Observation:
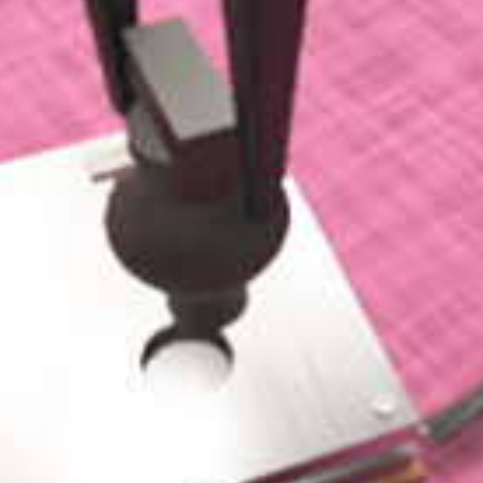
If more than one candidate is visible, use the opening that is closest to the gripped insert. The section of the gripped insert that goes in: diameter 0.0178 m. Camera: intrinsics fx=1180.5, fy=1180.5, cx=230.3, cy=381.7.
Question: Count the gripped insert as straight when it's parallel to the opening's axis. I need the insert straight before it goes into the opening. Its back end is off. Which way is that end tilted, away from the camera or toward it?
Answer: Away from the camera.
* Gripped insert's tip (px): (208, 302)
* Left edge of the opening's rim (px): (140, 362)
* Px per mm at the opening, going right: 4.7
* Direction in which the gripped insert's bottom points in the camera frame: [0.07, 0.63, 0.77]
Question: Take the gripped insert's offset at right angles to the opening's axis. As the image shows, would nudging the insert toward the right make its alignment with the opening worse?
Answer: Yes
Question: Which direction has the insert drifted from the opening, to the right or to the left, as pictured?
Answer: It has drifted to the right.
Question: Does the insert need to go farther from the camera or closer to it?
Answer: Closer to the camera, by 5 mm.
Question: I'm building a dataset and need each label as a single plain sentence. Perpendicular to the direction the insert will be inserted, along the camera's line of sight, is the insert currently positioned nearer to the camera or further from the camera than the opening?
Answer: It is positioned further from the camera.
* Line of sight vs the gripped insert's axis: 44°
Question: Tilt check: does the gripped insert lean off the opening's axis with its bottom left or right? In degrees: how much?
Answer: 1° right
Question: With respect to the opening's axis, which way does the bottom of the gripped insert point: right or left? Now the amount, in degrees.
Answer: 1° right
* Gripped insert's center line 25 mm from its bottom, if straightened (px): (201, 222)
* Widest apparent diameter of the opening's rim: 92 px
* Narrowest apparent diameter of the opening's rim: 75 px
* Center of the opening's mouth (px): (186, 357)
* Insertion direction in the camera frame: [0.04, 0.55, 0.83]
